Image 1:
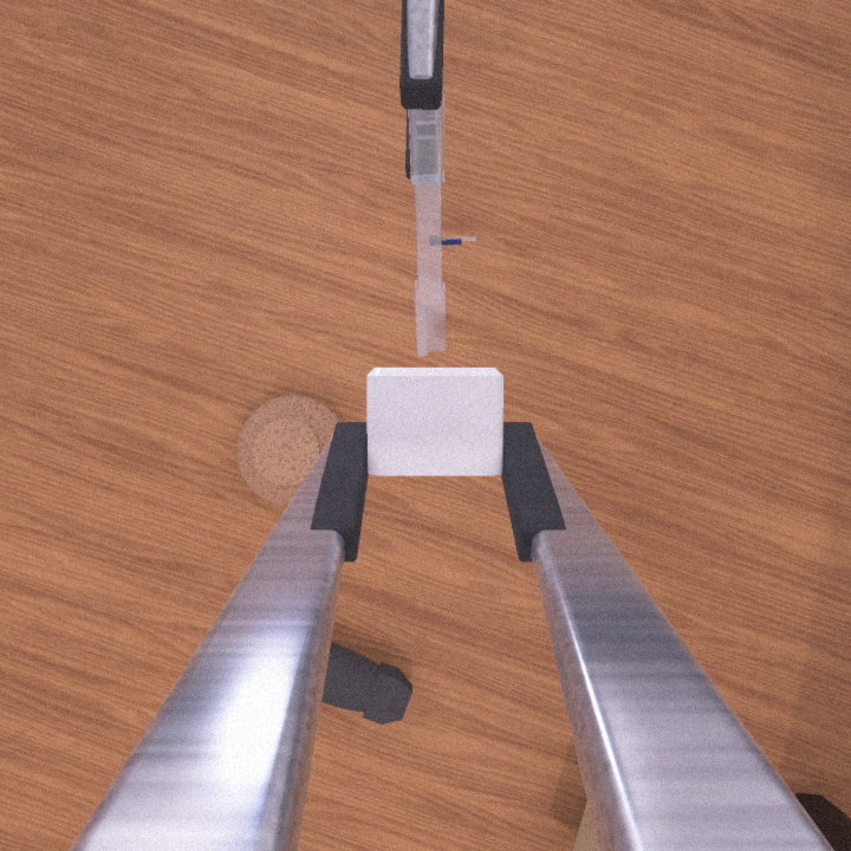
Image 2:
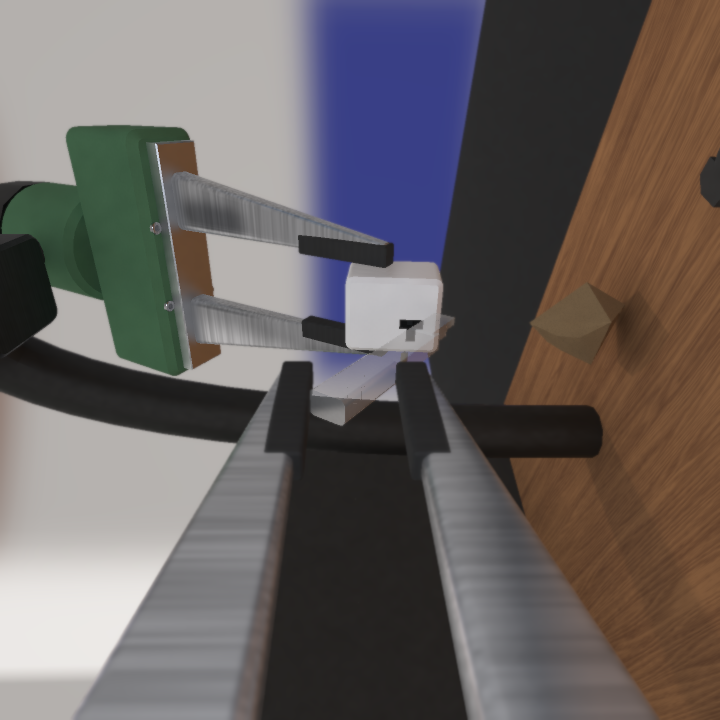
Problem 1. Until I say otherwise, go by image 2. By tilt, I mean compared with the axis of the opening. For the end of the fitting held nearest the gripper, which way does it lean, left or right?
left
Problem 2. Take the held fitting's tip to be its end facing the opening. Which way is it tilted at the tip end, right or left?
right
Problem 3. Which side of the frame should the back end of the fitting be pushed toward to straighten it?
Right
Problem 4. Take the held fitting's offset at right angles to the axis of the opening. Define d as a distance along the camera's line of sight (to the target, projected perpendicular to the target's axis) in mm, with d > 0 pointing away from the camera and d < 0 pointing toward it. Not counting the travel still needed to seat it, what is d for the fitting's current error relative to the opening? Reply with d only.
-2.5
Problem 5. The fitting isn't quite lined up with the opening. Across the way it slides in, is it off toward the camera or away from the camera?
toward
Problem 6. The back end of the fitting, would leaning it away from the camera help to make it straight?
Yes
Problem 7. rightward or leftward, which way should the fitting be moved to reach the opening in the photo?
leftward
